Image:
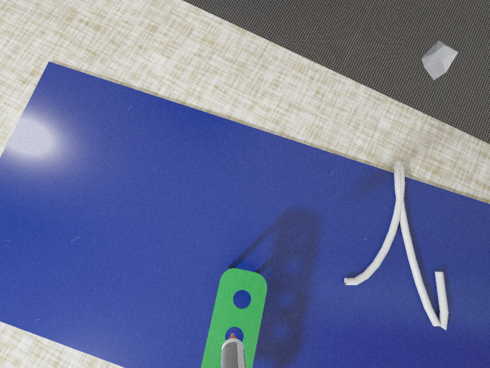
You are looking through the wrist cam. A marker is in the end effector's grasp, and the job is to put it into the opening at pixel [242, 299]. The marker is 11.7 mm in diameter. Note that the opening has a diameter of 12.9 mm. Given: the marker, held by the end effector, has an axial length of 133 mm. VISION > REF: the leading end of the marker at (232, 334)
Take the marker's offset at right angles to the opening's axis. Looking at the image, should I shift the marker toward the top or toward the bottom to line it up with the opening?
Shift it toward the top of the image.
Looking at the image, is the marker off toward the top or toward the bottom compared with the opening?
It's off toward the bottom of the image.
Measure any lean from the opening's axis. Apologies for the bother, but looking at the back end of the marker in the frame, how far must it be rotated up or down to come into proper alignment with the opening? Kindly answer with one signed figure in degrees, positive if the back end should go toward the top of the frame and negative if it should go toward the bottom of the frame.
+10°
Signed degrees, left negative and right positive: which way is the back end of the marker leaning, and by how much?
+3°
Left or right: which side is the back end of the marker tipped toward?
Right
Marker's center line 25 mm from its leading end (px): (233, 362)
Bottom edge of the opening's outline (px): (242, 309)
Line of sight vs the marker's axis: 29°
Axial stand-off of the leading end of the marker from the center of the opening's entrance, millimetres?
Hard to tell when looking along the axis: about 27 to 49 mm. A side view would settle it.
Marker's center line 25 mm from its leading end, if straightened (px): (230, 352)
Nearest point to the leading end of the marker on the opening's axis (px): (242, 313)
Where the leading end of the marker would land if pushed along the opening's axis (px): (234, 316)
